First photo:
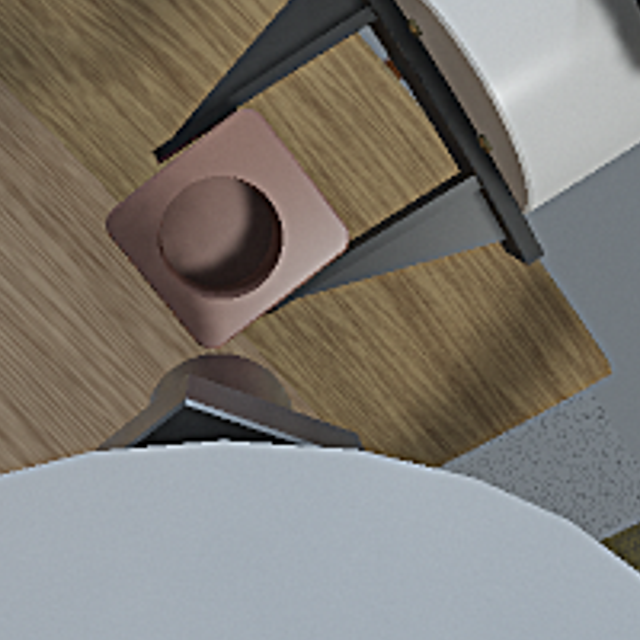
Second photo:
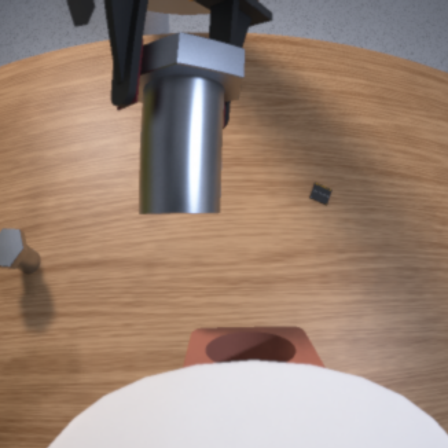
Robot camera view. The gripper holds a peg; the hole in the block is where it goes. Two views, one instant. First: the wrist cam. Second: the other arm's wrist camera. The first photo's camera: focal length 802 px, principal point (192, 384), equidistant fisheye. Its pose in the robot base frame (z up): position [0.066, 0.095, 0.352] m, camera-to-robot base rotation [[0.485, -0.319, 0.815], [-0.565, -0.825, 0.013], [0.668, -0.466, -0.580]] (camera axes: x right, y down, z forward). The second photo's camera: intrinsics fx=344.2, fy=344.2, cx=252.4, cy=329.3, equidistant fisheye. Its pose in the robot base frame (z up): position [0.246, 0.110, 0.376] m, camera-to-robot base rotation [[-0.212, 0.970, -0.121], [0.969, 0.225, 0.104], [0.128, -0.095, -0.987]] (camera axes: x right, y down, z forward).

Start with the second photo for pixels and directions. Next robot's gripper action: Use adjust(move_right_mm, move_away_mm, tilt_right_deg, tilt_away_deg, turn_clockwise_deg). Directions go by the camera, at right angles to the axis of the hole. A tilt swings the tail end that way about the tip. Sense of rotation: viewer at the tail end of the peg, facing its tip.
adjust(23.8, -24.0, -1, -3, 0)
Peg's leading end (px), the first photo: (219, 426)
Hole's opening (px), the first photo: (221, 238)
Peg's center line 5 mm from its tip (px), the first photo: (219, 434)
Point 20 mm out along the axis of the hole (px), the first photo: (226, 245)
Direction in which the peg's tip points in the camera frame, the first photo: [0.03, -0.27, 0.96]
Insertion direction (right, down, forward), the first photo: [-0.02, -0.26, 0.97]
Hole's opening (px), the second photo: (250, 348)
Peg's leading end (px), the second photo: (179, 213)
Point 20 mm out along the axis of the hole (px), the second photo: (251, 290)
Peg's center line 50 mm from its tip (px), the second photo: (184, 85)
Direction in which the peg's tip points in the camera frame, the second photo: [-0.03, 0.95, 0.32]
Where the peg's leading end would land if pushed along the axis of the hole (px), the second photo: (184, 325)
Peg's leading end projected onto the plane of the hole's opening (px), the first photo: (210, 371)
